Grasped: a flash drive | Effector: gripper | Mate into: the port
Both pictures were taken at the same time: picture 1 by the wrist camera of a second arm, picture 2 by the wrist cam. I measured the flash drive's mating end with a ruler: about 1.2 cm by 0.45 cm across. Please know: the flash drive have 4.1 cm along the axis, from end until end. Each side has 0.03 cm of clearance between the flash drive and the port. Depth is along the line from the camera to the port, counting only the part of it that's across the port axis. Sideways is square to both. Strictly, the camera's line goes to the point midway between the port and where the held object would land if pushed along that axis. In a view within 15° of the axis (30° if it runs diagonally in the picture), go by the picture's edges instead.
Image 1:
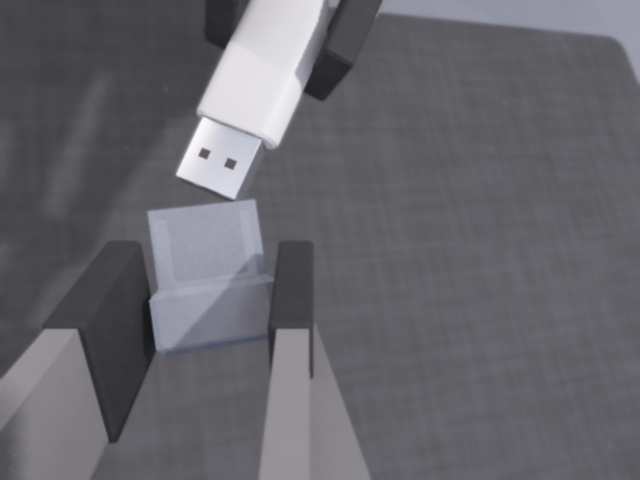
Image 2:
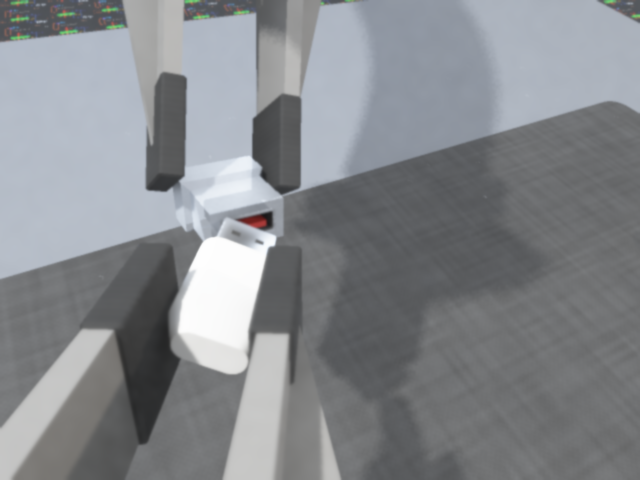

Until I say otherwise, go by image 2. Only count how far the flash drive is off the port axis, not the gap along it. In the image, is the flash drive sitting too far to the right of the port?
No
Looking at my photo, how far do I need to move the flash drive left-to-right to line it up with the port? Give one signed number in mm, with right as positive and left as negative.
+1.4 mm
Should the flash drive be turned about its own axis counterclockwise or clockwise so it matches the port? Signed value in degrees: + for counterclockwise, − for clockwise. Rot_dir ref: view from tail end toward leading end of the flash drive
22
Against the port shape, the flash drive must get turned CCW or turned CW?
CCW
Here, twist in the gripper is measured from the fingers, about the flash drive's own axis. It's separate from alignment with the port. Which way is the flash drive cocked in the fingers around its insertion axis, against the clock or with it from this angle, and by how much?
With the clock, 22°
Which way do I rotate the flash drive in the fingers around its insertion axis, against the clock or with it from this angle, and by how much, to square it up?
Against the clock, 22°
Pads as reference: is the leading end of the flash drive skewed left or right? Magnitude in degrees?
0°
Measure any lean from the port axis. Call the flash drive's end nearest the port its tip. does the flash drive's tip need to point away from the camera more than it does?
no
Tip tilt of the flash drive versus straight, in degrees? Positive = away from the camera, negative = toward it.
+23°
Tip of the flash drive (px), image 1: (208, 191)
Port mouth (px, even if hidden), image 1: (202, 210)
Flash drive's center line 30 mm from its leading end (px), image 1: (275, 45)
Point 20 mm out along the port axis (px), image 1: (186, 101)
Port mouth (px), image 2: (248, 225)
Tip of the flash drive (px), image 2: (248, 234)
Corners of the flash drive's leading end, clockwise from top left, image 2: (225, 216), (277, 236), (269, 252), (219, 233)
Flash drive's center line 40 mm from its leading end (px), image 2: (211, 349)
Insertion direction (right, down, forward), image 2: [-0.50, -0.49, 0.71]
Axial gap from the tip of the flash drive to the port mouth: 3.4 mm
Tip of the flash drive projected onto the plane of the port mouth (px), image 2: (242, 227)
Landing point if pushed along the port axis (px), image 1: (210, 209)
